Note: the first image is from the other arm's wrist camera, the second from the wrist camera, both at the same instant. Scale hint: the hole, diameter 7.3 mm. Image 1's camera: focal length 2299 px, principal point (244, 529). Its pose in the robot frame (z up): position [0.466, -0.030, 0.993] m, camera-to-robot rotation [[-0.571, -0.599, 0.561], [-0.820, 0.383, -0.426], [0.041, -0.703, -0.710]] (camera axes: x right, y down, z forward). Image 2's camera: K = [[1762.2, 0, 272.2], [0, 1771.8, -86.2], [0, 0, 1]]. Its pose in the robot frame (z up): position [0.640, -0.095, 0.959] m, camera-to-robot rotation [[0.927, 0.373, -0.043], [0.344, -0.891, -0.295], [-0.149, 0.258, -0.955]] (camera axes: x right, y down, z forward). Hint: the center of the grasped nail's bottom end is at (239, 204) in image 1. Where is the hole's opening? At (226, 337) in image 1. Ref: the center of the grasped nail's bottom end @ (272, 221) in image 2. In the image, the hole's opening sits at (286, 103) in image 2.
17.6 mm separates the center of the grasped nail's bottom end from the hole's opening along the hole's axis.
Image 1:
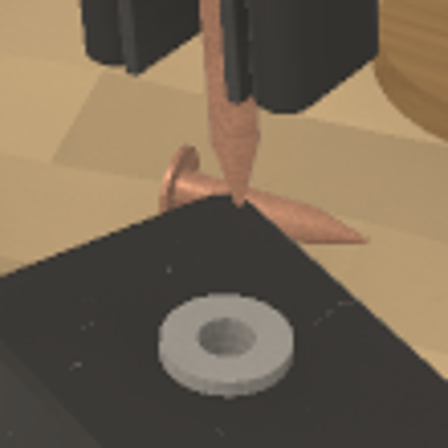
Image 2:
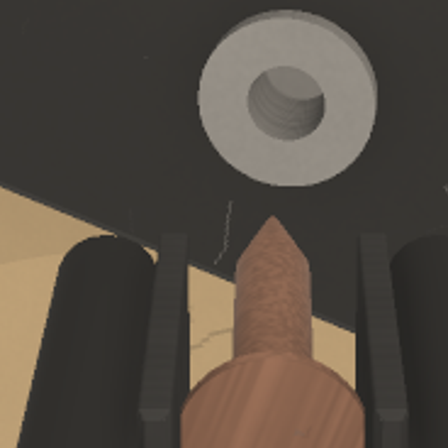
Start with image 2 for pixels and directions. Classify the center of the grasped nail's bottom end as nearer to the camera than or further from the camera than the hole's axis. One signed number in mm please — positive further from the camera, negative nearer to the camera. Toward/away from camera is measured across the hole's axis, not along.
2.9
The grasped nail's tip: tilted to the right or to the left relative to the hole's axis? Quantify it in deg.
9° left
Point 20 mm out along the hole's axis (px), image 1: (232, 207)
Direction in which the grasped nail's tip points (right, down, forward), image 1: [0.06, 0.78, 0.62]
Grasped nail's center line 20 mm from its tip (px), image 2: (272, 350)
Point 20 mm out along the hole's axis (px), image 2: (251, 192)
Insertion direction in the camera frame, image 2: [0.15, -0.26, 0.95]
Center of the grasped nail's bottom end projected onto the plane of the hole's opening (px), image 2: (300, 140)
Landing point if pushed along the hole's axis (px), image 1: (234, 318)
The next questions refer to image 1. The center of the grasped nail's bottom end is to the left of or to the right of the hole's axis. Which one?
Right
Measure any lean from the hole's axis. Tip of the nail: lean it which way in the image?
Left
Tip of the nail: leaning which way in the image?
Right
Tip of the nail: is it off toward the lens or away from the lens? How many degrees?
Toward the lens, 7°
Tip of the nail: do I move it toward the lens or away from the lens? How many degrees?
Away from the lens, 7°
